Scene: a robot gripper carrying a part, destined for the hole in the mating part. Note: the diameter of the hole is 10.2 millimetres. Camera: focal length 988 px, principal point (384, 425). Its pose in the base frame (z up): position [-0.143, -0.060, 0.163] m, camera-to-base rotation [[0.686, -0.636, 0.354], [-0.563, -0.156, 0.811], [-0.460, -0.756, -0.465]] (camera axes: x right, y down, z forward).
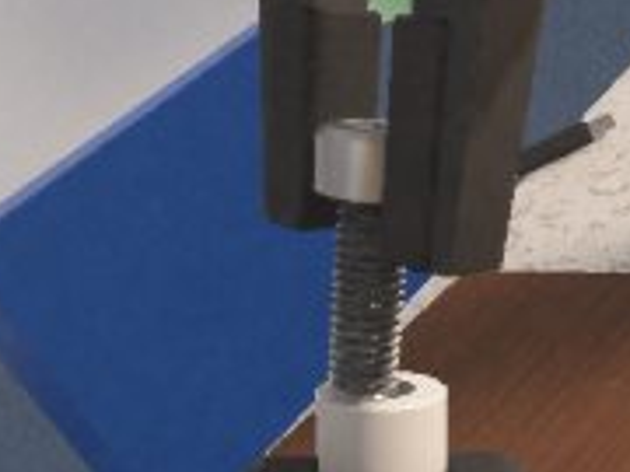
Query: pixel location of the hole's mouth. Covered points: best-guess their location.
(380, 388)
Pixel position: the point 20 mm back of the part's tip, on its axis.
(370, 248)
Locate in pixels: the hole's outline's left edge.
(344, 389)
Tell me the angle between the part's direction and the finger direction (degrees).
0.0
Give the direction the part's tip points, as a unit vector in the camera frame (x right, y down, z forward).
[-0.06, 0.92, 0.40]
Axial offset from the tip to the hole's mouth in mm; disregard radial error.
0.7 mm
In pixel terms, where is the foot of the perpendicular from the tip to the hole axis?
(380, 383)
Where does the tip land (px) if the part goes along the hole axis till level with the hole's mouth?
(362, 394)
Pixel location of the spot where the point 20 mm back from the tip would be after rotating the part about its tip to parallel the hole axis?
(357, 245)
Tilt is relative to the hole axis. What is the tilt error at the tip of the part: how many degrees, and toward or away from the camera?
4.8° away from the camera
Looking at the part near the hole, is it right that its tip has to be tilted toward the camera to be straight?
Yes
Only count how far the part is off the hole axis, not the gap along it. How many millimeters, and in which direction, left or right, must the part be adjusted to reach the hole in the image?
2.6 mm, right
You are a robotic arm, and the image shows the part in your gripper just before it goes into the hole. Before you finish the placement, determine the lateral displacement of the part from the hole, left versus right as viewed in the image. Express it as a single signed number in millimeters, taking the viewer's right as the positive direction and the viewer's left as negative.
-2.6 mm
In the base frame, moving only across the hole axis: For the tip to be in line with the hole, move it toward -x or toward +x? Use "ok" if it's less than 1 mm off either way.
+x
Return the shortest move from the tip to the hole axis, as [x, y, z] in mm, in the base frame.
[3.2, 0.8, -1.7]
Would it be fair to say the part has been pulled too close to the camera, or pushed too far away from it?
pulled
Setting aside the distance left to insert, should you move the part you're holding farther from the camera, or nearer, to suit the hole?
Farther
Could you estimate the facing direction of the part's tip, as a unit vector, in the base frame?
[-0.49, 0.21, -0.85]
